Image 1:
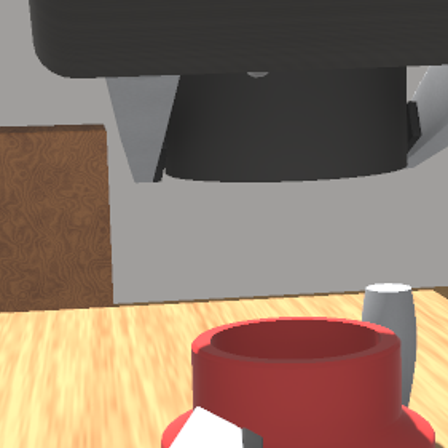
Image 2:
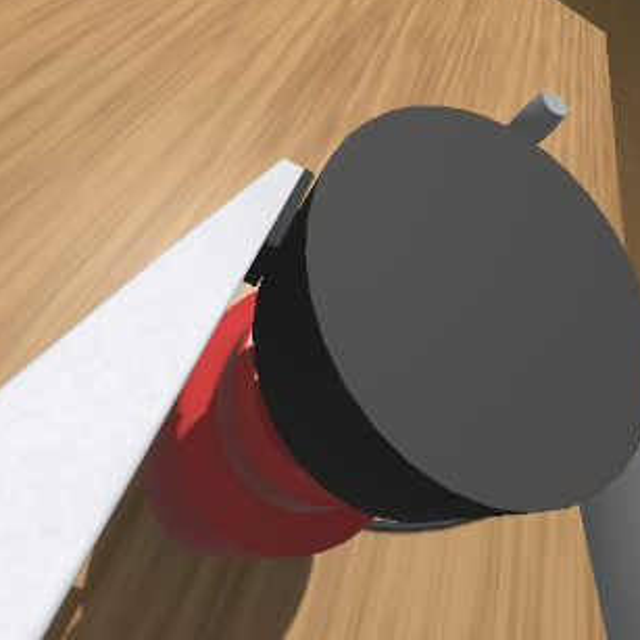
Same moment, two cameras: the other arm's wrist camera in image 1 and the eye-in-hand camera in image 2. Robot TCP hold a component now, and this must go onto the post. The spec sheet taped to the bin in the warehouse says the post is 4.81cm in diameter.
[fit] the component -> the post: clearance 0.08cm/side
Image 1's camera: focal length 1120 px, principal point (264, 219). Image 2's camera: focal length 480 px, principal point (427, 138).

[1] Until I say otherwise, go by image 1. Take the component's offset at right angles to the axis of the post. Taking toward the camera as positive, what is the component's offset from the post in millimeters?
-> 2.0 mm
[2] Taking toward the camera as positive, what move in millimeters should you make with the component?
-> -2.0 mm
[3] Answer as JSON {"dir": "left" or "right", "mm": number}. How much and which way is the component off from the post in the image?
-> {"dir": "left", "mm": 1.4}
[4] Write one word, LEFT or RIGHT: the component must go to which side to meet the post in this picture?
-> RIGHT
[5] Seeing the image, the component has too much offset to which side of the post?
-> The left
